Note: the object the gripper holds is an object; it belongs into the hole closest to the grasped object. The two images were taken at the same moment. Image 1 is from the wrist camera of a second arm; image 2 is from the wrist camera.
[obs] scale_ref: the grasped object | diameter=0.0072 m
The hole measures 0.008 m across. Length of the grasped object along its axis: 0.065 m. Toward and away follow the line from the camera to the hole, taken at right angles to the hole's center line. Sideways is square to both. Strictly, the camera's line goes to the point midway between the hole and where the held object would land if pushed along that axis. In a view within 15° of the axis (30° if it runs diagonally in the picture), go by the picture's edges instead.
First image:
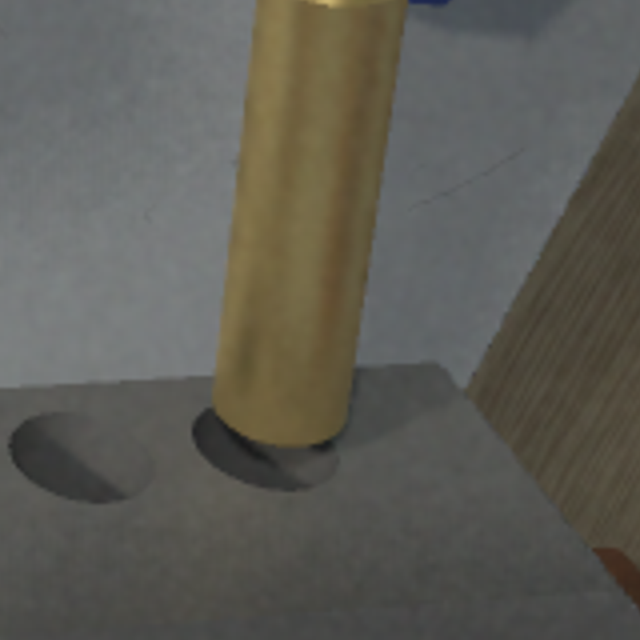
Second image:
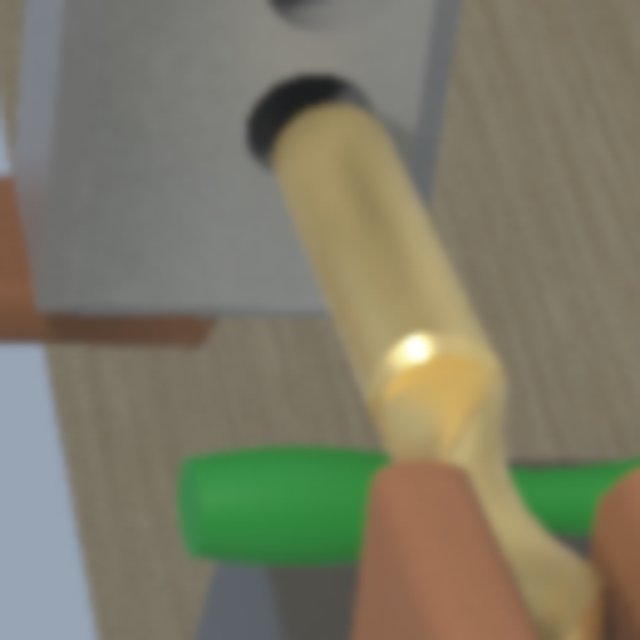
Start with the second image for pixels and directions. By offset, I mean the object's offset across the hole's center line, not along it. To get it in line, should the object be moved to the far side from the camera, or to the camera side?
To the camera side, 1.3 mm.

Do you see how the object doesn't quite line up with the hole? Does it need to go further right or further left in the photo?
It needs to go further left.

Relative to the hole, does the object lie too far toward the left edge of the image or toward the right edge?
It lies too far toward the right edge.

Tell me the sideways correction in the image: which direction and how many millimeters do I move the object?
Left, 0.6 mm

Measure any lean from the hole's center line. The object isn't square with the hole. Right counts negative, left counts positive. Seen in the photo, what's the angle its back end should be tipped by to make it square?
2°

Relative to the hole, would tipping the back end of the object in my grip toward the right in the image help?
No

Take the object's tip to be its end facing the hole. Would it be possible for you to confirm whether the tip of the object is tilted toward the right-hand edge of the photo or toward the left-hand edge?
It is tilted toward the left-hand edge.

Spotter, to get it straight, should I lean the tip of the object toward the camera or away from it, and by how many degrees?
Toward the camera, 5°

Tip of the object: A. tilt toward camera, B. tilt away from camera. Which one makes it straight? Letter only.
A
